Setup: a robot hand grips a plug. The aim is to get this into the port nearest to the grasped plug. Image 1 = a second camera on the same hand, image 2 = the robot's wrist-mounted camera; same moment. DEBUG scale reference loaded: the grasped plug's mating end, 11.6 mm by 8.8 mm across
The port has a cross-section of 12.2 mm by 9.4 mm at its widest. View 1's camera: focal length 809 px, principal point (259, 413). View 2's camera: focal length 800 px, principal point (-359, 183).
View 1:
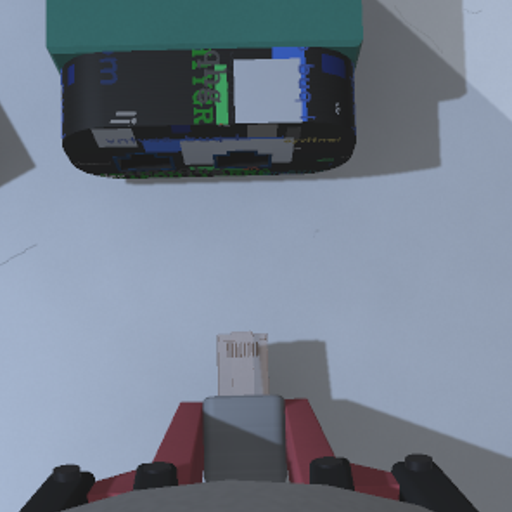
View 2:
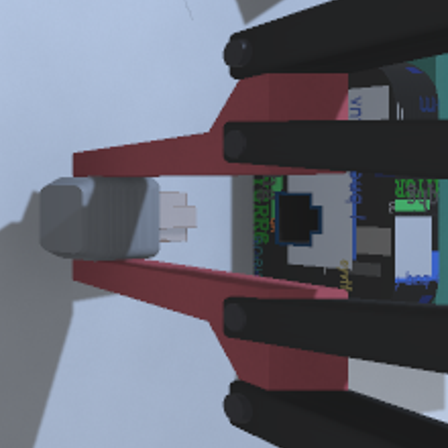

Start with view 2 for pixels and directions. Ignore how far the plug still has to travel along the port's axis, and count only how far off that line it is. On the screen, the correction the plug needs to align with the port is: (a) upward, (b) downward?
(b) downward
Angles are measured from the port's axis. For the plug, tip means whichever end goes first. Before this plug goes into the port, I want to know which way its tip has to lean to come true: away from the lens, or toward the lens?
Toward the lens
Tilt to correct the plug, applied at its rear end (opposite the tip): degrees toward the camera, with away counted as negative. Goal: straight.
-5.9°
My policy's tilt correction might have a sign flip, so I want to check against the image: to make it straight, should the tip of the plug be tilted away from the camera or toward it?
The tip should be tilted toward the camera.
